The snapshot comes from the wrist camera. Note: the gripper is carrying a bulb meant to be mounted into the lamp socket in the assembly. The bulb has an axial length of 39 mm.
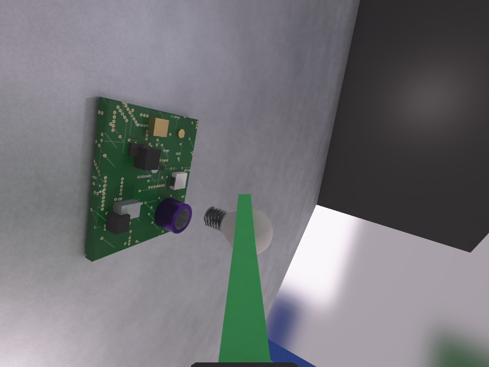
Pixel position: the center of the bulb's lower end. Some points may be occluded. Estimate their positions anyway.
(209, 215)
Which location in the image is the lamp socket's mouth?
(182, 219)
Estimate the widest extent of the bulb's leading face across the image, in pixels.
20 px
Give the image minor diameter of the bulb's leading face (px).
9 px
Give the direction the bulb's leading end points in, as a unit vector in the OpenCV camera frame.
[-0.88, -0.28, 0.39]
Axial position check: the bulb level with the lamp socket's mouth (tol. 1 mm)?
no
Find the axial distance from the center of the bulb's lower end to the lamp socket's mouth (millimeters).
14 mm
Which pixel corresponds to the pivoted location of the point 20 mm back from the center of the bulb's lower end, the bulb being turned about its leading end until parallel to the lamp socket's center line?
(238, 227)
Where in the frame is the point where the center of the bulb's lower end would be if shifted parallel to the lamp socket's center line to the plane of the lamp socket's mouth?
(190, 208)
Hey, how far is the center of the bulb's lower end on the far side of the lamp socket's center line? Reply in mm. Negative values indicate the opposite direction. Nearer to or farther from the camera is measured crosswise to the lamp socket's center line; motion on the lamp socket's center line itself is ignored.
3
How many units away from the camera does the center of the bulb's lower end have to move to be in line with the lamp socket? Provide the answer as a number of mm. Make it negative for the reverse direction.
-3
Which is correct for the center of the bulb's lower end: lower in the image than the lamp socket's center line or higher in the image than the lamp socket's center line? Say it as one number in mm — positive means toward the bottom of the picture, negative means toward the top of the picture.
-8
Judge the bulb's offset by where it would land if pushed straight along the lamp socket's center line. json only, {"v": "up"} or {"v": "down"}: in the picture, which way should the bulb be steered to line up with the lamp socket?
{"v": "down"}
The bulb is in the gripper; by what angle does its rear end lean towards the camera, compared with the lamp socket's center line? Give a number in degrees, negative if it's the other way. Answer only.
0
